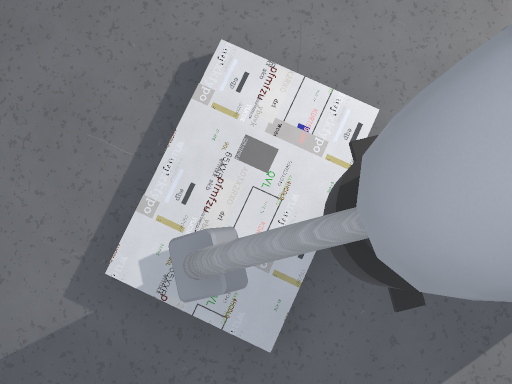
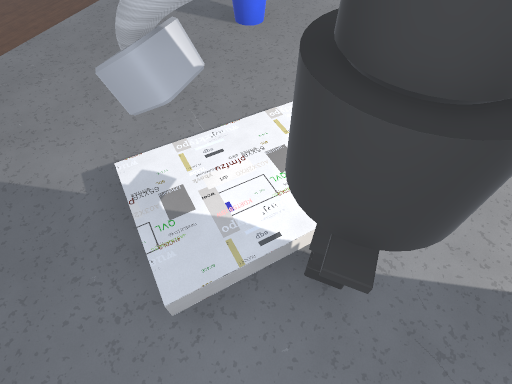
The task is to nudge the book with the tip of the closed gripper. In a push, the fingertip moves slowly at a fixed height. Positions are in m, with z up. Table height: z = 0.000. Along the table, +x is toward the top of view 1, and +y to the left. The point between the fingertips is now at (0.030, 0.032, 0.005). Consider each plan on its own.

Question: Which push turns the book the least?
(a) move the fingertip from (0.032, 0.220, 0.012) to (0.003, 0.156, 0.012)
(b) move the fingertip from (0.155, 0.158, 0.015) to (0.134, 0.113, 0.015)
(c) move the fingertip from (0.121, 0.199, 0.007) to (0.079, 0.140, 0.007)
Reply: (c)

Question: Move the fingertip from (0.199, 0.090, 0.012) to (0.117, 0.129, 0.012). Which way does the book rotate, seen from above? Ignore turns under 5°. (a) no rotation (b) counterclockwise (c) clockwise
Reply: b

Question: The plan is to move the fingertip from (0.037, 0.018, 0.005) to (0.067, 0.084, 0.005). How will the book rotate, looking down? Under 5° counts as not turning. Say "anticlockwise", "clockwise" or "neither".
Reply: anticlockwise

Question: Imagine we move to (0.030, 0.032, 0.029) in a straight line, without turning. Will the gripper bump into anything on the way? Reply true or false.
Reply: false

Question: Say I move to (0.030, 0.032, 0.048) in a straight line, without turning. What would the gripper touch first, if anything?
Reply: Nothing

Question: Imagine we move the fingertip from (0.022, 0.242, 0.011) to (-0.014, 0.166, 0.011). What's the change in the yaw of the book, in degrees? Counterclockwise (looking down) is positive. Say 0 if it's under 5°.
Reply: 24
